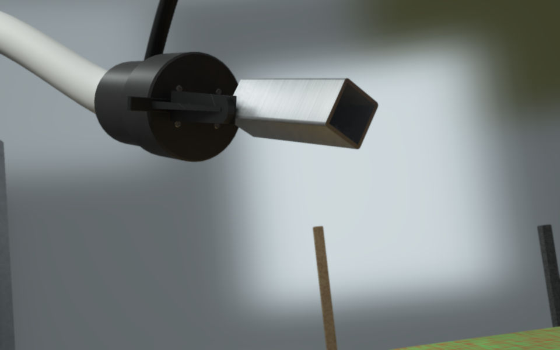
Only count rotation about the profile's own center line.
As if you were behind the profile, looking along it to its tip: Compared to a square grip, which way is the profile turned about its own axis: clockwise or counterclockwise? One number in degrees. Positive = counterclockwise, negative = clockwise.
26
